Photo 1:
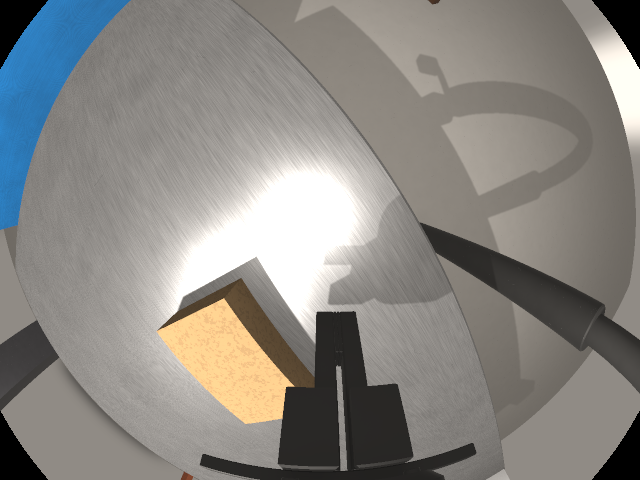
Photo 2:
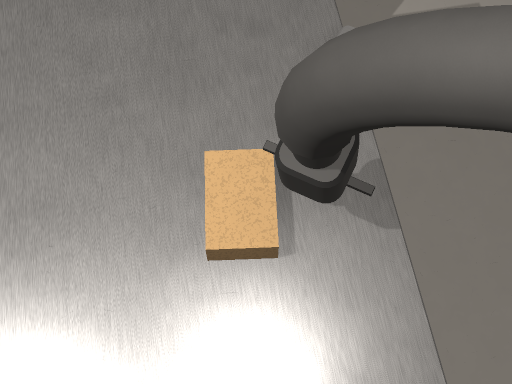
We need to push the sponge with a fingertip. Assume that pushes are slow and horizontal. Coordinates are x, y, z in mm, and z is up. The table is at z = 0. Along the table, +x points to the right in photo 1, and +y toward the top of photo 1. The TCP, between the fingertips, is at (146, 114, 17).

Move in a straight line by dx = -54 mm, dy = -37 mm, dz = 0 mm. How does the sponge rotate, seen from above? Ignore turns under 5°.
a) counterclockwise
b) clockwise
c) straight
c
